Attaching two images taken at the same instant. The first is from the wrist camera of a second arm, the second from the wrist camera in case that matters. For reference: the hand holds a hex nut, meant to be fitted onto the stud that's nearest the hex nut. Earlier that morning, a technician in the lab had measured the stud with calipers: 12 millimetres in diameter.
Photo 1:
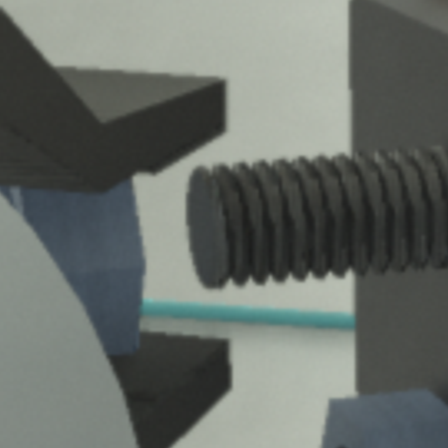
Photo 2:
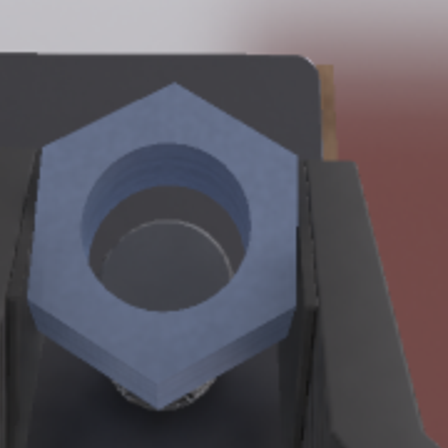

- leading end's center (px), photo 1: [119, 234]
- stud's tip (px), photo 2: [165, 286]
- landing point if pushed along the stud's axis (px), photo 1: [200, 227]
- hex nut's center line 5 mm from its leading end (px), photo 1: [65, 240]
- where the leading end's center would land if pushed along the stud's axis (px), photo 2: [166, 286]
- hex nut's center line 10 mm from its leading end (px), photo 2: [166, 225]
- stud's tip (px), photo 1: [200, 228]
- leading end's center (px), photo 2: [167, 262]
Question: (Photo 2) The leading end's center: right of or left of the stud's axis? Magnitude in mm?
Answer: 0.0 mm
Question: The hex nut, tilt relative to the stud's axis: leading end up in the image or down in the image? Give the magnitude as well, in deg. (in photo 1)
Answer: up, 0.7°
